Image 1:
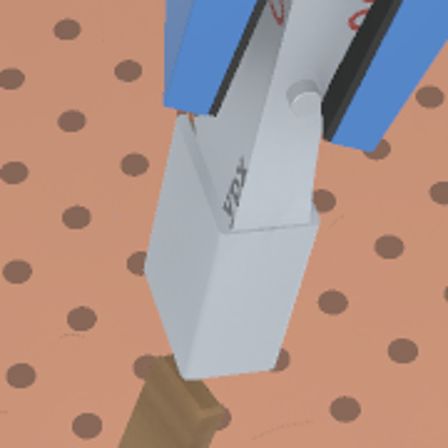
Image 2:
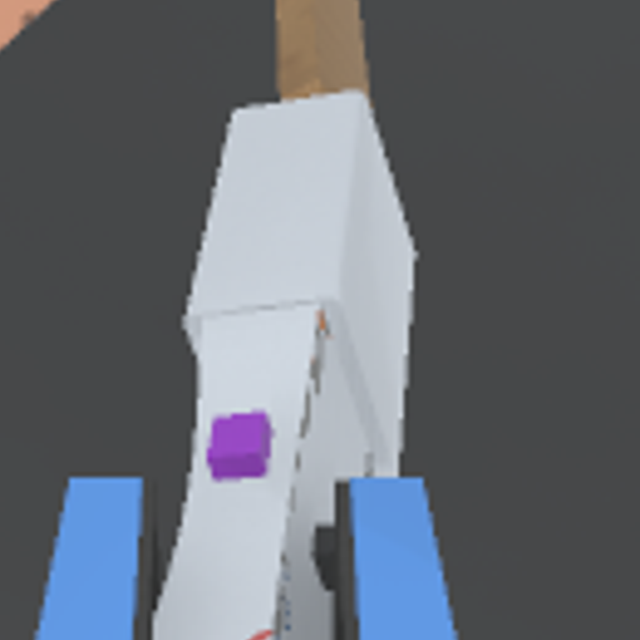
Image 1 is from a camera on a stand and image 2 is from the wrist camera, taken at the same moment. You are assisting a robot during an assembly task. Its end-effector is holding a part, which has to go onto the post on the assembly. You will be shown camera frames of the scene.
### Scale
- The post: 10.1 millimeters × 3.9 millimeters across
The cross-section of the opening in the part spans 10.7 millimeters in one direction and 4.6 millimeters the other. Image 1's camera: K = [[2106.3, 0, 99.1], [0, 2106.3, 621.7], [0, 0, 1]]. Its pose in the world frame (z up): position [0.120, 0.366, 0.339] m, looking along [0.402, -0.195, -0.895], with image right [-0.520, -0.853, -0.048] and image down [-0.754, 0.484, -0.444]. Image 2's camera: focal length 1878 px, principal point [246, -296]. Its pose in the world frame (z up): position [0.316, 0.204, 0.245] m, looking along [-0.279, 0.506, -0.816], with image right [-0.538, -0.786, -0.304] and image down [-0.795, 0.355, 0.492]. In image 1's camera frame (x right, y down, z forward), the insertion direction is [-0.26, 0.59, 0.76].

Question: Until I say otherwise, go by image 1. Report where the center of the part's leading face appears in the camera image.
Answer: [208, 318]
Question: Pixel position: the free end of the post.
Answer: [191, 381]
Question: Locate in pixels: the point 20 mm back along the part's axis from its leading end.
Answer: [240, 196]
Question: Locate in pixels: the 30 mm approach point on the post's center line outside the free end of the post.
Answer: [274, 192]
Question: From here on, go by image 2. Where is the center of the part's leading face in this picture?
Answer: [324, 183]
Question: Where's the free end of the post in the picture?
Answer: [329, 136]
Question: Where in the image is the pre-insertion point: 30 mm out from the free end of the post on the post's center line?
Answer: [347, 364]
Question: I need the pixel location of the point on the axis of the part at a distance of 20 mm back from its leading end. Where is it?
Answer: [298, 359]
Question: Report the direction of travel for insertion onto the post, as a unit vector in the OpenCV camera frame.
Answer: [0.00, -0.33, 0.94]
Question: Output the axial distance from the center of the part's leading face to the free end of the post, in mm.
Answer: 9.2
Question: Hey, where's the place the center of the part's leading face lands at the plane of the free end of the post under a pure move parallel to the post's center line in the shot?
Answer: [320, 123]
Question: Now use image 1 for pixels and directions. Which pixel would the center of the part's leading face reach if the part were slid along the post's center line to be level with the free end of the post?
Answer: [184, 372]
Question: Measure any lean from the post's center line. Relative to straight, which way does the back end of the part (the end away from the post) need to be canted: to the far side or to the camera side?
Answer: Far side
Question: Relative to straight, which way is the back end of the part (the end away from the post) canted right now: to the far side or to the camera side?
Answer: Camera side
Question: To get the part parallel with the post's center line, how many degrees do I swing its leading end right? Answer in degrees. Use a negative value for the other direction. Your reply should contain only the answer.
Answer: -6
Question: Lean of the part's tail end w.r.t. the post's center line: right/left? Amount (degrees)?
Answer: 6° left
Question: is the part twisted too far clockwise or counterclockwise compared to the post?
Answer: clockwise
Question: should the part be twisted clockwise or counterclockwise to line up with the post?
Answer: counterclockwise
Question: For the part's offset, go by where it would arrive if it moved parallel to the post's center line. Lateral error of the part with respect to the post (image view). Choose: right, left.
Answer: Left
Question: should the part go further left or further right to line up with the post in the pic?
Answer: further right
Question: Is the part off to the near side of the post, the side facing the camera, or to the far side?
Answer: far
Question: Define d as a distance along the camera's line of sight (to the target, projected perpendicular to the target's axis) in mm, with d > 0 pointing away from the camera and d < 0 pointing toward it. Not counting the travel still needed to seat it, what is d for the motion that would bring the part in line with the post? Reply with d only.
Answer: -1.0
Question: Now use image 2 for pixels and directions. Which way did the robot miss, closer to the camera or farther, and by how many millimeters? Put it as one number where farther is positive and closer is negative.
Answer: -1.3 mm
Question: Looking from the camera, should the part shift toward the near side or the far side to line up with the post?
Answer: Far side
